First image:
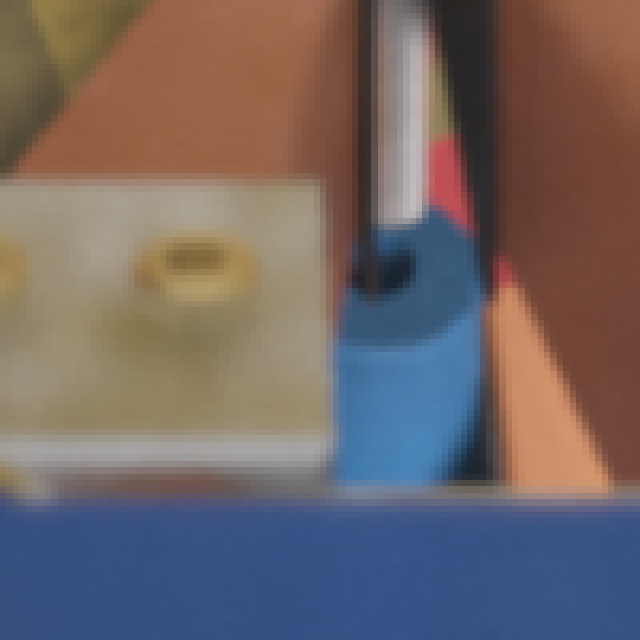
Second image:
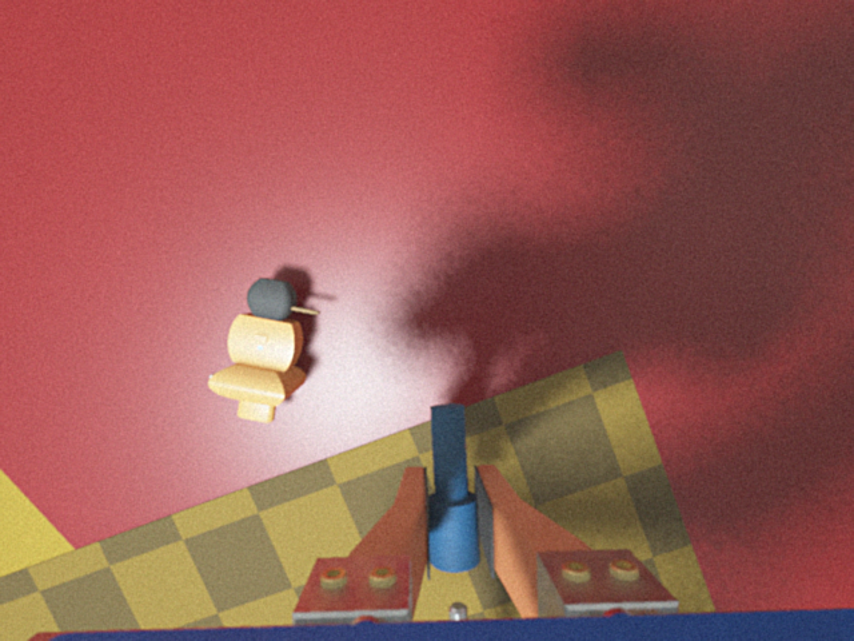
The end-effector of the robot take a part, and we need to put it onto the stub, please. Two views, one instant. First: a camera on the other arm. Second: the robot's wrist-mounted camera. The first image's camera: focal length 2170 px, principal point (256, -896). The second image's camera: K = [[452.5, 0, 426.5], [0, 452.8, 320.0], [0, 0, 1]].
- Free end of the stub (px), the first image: (386, 205)
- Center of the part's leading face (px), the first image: (376, 264)
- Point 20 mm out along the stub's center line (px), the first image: (382, 435)
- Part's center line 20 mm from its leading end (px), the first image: (371, 473)
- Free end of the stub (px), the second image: (458, 605)
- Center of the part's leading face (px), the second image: (455, 560)
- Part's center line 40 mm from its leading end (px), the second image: (448, 428)
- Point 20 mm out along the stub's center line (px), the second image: (454, 537)
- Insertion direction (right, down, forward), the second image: [0.06, 1.00, -0.01]
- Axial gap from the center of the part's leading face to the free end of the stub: 0.010 m
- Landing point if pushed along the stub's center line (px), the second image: (457, 593)
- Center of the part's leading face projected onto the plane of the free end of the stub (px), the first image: (379, 146)
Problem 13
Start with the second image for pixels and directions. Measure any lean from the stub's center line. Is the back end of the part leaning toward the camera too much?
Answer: No
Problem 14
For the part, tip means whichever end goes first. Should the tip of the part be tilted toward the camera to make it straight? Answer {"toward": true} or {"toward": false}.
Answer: {"toward": false}
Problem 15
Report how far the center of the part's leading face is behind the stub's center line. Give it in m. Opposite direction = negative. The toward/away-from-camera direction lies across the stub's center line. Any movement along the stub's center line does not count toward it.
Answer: 0.006
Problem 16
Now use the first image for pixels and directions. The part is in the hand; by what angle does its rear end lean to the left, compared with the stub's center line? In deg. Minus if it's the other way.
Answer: 0
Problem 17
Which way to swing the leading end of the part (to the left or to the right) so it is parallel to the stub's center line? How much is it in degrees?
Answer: 0°
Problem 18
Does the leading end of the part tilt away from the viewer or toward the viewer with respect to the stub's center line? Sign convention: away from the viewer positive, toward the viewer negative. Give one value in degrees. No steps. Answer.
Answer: -2
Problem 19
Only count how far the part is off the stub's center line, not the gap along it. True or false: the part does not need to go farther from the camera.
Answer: True
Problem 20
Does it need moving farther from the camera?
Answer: No.
